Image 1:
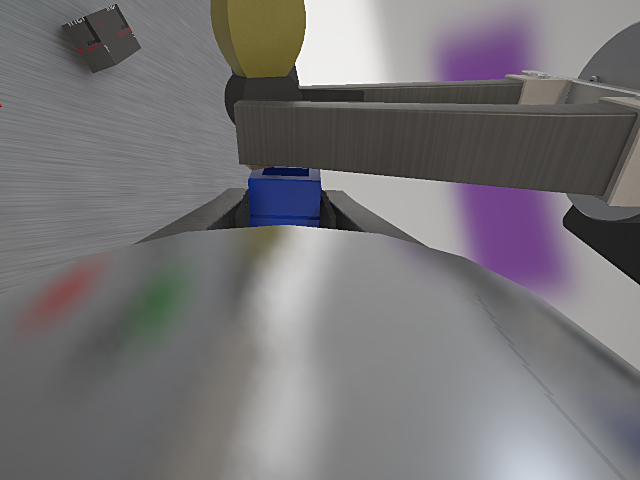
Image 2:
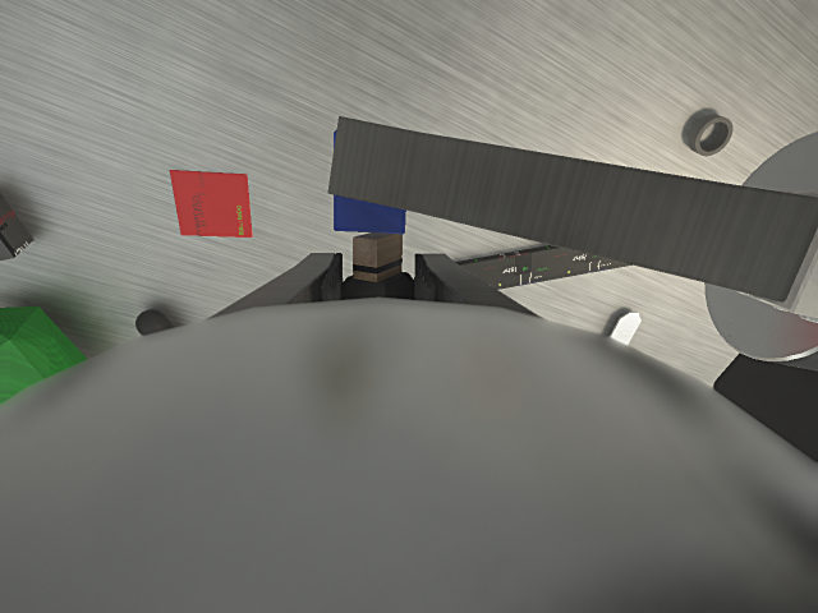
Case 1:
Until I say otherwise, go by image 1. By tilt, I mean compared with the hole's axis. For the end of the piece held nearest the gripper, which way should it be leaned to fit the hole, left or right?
right
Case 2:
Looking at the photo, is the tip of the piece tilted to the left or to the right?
To the right.
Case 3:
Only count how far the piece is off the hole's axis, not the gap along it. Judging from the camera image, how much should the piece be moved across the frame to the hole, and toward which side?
6.6 mm toward the right
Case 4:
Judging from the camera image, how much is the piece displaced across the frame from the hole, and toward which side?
6.6 mm toward the left
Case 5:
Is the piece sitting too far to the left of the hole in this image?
Yes
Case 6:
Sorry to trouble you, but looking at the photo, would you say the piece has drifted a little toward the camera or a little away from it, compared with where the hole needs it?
toward
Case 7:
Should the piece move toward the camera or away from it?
away
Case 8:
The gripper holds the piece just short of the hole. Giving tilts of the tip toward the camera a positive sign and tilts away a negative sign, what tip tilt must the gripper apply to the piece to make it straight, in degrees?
+2°
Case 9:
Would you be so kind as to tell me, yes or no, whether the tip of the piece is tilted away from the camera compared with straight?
Yes
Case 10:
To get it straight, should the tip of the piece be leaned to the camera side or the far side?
Lean it 2° to the camera side.
